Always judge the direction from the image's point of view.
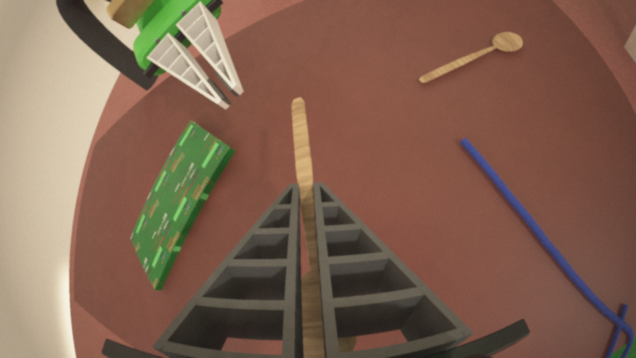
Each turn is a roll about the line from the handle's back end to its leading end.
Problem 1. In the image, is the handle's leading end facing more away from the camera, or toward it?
away
